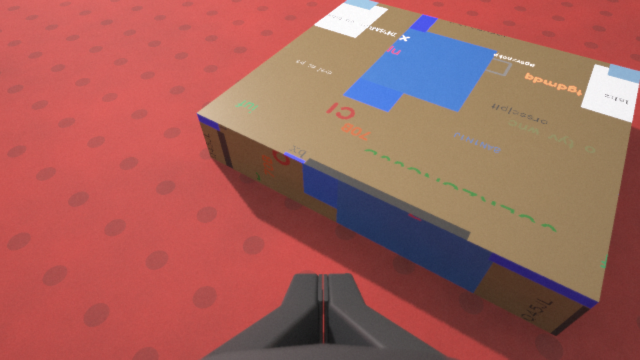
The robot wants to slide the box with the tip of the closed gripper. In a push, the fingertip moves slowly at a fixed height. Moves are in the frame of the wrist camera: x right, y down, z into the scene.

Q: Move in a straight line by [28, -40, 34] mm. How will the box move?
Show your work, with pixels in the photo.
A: The push goes from [323, 312] to [396, 174].
In the photo, it goes mostly up.
The center of mass is at [423, 114].
The push's line passes through the center of mass.
Pushing up, through the center of mass, slides it with almost no turn.
Answer: It slides along with almost no turn.

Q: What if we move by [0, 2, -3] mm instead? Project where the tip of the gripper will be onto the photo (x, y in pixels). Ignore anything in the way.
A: [323, 323]
